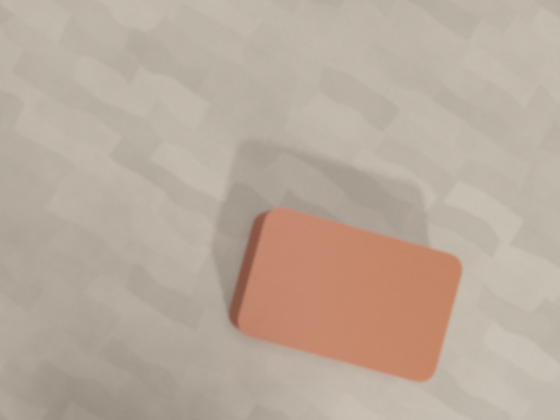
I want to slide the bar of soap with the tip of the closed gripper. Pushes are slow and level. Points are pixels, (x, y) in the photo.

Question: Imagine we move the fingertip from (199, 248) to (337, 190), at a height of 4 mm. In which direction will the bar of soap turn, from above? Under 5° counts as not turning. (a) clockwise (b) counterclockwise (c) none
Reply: a

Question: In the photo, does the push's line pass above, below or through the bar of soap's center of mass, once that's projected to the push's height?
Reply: Above it

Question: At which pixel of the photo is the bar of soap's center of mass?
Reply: (340, 293)
